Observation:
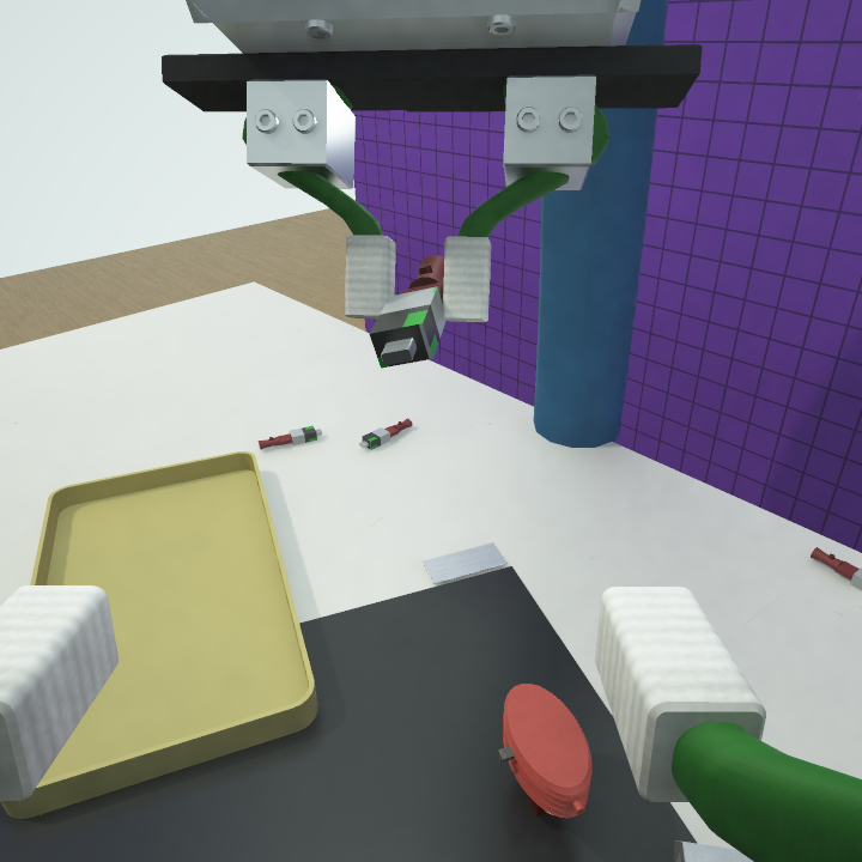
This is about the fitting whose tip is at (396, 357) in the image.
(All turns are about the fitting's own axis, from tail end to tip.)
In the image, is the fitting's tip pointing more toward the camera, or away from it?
Toward
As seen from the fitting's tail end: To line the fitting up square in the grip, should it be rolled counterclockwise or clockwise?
Counterclockwise
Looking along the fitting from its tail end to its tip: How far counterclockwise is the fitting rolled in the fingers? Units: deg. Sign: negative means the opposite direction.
-14.0
